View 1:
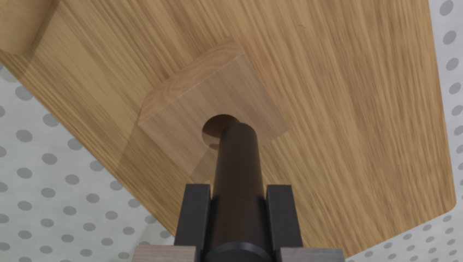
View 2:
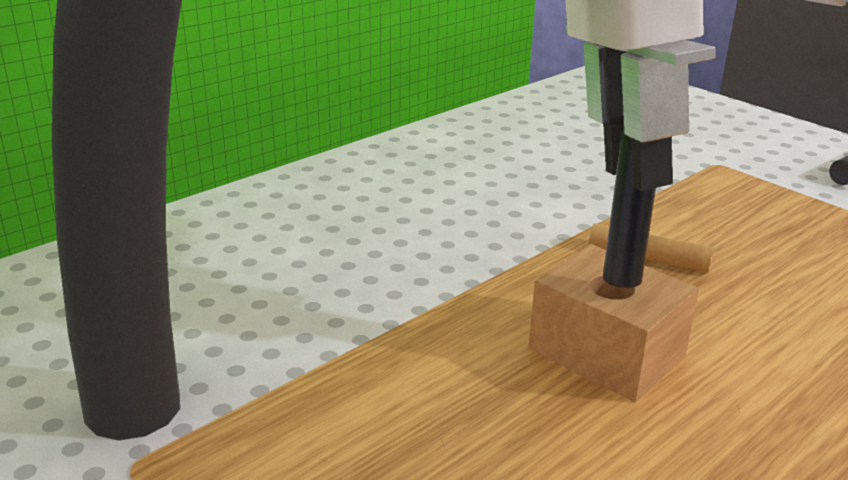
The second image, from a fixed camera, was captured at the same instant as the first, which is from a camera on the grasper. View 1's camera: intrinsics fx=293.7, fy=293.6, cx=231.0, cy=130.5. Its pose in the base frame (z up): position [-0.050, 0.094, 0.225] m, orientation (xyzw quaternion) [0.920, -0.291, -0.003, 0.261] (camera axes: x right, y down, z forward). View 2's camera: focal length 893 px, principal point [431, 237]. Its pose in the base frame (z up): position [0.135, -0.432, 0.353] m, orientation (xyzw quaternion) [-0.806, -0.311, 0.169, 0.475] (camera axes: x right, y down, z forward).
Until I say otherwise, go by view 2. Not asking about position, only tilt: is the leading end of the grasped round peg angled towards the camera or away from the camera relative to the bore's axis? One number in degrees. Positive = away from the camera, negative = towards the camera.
-11.1

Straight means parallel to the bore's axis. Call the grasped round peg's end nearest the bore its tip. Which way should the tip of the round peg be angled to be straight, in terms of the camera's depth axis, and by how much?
Away from the camera, 11.1°

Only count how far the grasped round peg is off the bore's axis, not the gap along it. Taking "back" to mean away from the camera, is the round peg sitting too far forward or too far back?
too far forward

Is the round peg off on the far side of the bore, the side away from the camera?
No

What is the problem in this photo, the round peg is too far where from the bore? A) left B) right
B
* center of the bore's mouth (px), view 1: [222, 132]
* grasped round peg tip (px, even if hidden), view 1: [238, 138]
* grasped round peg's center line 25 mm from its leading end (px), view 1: [238, 157]
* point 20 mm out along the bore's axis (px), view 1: [226, 148]
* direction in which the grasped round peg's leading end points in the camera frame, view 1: [0.02, -0.41, 0.91]
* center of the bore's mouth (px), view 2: [612, 287]
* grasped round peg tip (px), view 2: [621, 281]
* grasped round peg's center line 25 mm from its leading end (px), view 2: [627, 242]
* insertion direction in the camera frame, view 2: [-0.02, 0.87, 0.49]
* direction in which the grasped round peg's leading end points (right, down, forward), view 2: [-0.06, 0.95, 0.32]
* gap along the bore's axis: 10.0 mm
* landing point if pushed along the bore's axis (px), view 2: [619, 295]
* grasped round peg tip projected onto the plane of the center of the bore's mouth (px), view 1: [236, 131]
